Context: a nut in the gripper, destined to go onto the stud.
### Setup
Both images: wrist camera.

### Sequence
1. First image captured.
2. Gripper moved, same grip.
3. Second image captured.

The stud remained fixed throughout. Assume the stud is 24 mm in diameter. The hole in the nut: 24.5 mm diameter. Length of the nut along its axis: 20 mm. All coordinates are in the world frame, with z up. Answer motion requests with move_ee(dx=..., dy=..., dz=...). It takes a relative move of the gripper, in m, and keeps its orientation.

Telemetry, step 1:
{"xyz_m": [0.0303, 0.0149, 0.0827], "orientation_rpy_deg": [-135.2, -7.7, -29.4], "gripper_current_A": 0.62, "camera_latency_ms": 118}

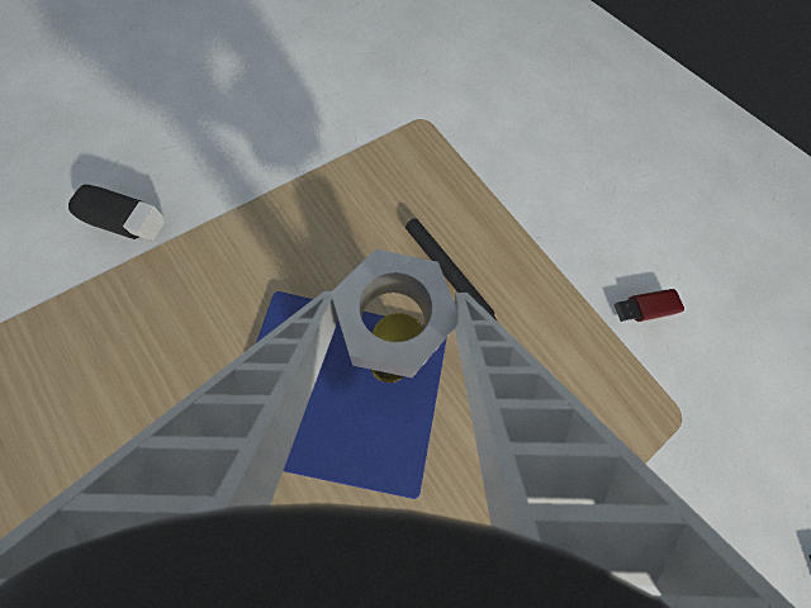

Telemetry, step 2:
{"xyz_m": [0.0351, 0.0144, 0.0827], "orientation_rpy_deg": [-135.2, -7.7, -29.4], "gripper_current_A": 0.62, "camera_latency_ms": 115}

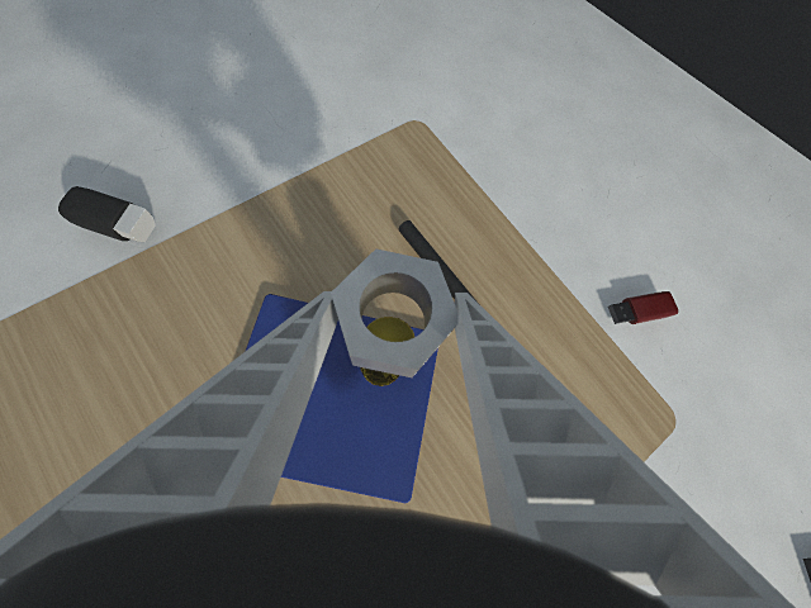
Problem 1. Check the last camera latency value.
115 ms
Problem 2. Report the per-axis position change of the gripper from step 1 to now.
[0.0048, -0.0005, 0.0000]
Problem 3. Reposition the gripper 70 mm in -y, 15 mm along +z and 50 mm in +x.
move_ee(dx=0.0500, dy=-0.0700, dz=0.0150)
